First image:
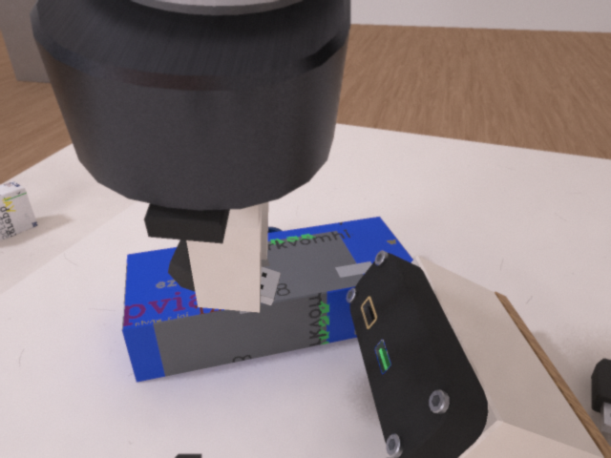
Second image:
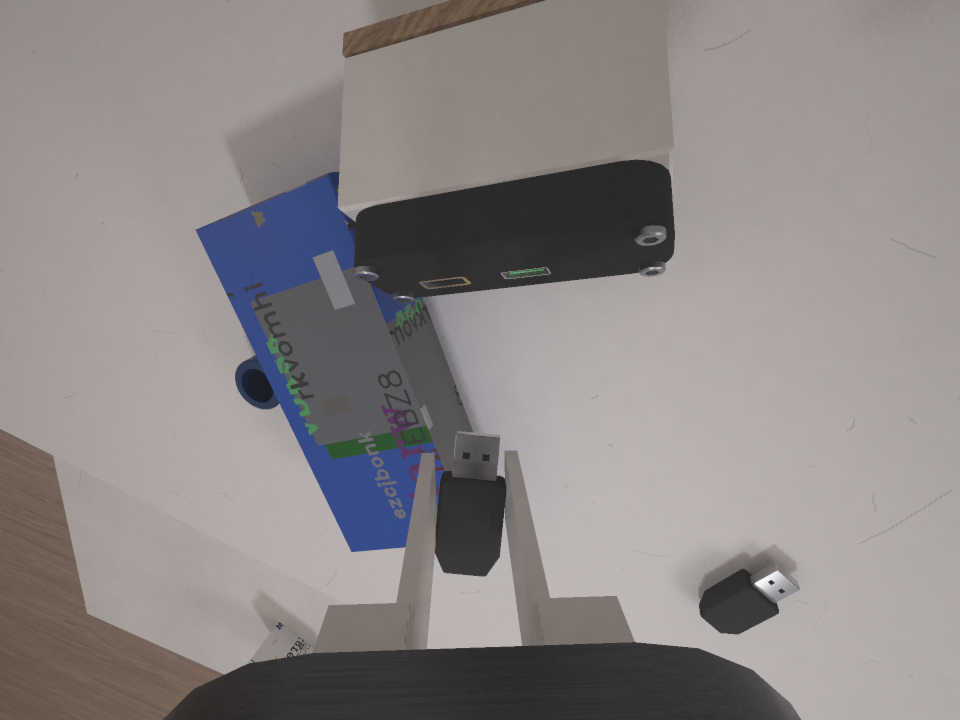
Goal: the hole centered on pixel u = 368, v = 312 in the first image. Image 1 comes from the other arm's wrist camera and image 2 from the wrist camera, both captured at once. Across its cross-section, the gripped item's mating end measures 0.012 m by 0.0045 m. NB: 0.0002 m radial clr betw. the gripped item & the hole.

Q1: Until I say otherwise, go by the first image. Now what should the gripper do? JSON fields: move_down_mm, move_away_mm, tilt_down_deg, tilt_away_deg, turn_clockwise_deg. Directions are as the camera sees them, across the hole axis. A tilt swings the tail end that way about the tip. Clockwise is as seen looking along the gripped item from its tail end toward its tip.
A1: {"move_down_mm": -5.1, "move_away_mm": 9.2, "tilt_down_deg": -4, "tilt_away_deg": -14, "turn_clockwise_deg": -20}

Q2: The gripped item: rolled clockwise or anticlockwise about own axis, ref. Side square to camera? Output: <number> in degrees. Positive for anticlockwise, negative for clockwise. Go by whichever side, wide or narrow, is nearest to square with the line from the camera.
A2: 36
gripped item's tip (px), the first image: (276, 289)
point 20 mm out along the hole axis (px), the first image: (327, 295)
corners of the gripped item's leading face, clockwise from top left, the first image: (281, 272), (274, 299), (270, 306), (277, 279)
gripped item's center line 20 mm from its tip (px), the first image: (222, 271)
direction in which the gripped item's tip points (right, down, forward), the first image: [0.94, 0.33, 0.12]
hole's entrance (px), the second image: (444, 282)
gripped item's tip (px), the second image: (478, 434)
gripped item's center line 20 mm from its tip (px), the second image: (471, 506)
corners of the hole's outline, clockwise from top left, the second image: (422, 282), (461, 277), (467, 283), (429, 287)
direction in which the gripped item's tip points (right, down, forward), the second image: [0.10, -0.99, -0.06]
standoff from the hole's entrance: 44 mm
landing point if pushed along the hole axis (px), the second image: (477, 278)
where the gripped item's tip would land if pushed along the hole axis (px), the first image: (375, 328)
